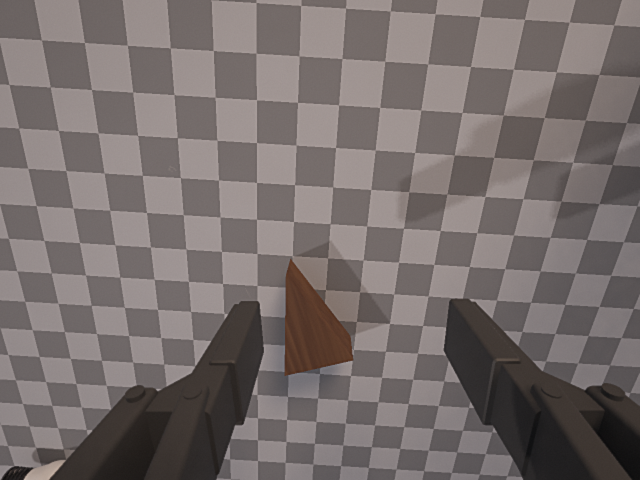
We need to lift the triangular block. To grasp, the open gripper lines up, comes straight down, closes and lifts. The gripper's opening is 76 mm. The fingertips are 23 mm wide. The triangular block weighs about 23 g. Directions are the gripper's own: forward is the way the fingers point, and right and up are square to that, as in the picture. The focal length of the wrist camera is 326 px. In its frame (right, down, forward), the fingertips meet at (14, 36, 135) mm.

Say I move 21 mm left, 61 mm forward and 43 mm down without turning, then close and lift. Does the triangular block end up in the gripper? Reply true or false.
true

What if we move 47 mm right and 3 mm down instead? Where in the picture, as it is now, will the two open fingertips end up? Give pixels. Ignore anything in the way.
(374, 331) and (560, 330)

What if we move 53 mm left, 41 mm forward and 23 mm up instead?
(171, 245) and (317, 243)

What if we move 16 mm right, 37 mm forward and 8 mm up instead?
(306, 273) and (454, 271)

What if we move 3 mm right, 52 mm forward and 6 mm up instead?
(283, 265) and (419, 263)
